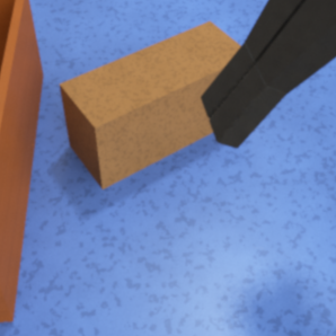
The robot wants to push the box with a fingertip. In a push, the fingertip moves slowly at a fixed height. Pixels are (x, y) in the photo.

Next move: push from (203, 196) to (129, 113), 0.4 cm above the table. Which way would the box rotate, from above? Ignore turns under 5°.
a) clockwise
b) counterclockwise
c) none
a
